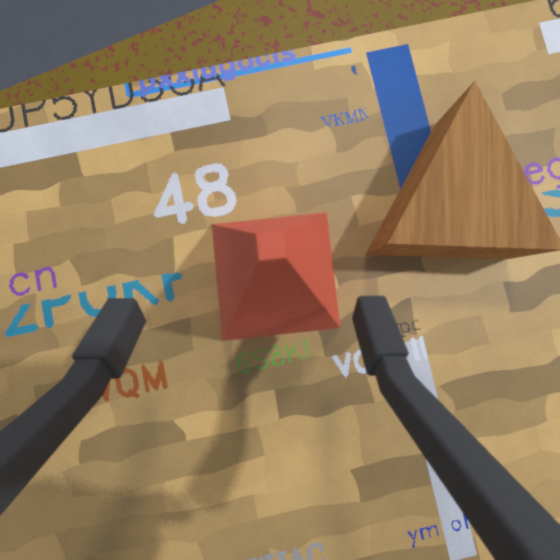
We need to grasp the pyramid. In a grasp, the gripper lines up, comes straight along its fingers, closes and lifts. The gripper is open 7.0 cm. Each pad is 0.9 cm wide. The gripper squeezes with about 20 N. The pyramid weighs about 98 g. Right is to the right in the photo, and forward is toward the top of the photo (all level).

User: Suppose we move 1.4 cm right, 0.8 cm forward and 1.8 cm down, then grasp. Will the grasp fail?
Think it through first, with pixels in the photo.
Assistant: Open fingertips: (200, 287) and (377, 285)
Their height above the table: 3.1 cm
Way in: clear.
The fingers overlap it by 1.7 cm from their tips.
Width at the pads: 4.1 cm
Once gripped, the pads press on it about 20° from head-on.
Weight: about 98 g
Center of mass: (274, 271)
The pads can hold that.
Answer: No.

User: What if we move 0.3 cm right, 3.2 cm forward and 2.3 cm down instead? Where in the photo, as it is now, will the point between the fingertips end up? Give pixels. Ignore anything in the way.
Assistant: (262, 229)

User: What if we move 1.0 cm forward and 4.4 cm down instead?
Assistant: (258, 284)

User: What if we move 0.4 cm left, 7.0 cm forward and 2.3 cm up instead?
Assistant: (226, 47)

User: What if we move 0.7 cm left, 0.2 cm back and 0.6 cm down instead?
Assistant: (230, 314)
